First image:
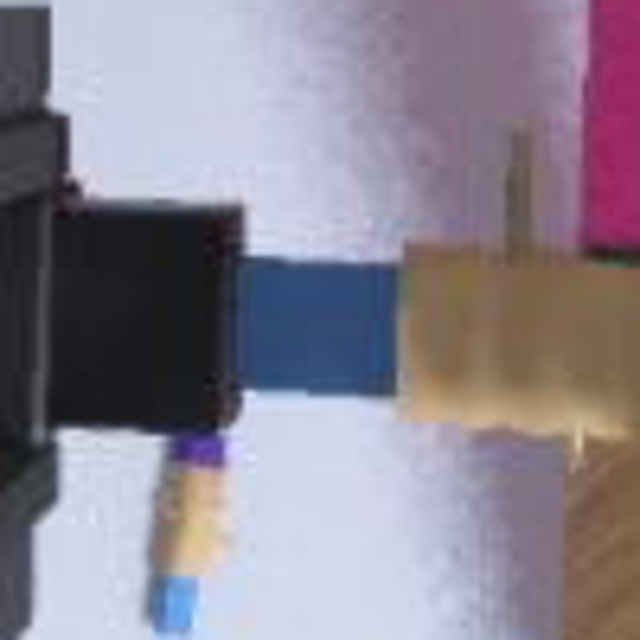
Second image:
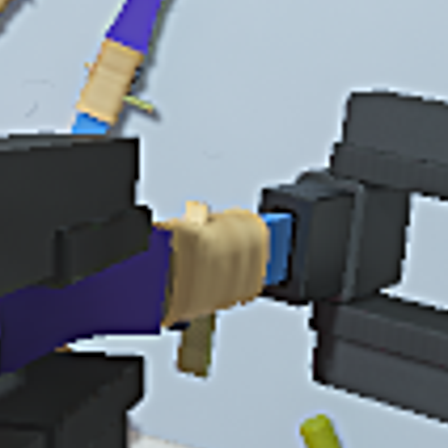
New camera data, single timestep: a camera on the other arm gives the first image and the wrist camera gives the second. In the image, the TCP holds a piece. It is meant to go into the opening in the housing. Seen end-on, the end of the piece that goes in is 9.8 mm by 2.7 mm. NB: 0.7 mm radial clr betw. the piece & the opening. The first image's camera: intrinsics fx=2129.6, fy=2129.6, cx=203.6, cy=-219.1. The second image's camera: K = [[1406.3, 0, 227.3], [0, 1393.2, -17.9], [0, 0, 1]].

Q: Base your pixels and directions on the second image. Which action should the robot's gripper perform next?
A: It's lined up and straight, so push it straight in.
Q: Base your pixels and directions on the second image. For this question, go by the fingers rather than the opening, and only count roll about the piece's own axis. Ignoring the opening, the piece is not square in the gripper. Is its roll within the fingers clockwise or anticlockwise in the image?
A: Clockwise
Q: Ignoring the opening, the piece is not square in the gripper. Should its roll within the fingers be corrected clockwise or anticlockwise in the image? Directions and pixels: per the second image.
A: Anticlockwise
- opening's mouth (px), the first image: [236, 317]
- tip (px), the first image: [238, 322]
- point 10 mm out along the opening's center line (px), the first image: [366, 324]
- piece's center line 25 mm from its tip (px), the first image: [568, 341]
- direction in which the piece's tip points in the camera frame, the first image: [-0.98, -0.01, 0.18]
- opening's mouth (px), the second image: [279, 247]
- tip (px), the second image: [281, 245]
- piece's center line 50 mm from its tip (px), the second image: [78, 293]
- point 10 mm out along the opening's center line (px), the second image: [245, 255]
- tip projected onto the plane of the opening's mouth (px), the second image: [282, 245]
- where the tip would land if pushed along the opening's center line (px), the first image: [235, 322]
